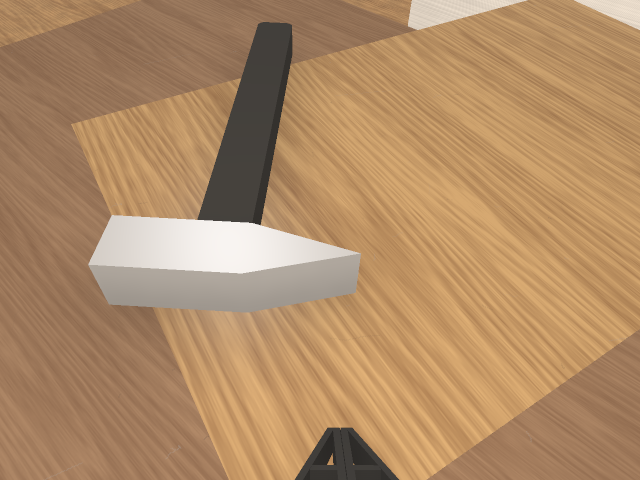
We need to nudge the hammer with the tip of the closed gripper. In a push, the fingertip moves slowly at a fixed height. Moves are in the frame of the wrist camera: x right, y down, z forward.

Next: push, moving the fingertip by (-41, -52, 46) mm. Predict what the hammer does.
It slides along with almost no turn.

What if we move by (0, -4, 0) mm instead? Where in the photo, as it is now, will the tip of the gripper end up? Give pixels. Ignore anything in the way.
(339, 424)
